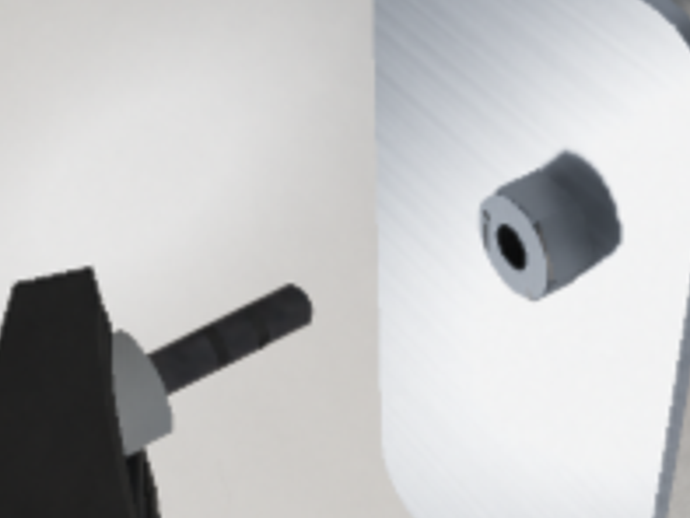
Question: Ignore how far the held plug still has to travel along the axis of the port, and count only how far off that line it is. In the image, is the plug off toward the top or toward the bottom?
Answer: Top

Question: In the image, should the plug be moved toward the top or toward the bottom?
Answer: Bottom

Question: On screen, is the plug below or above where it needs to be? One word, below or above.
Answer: above

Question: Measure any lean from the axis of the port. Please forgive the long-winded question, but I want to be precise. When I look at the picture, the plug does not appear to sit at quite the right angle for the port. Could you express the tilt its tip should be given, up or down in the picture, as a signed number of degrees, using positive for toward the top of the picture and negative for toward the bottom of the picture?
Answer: -2°

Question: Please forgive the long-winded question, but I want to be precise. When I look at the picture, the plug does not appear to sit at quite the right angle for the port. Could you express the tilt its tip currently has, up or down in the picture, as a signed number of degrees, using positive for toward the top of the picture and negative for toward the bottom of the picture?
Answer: +2°
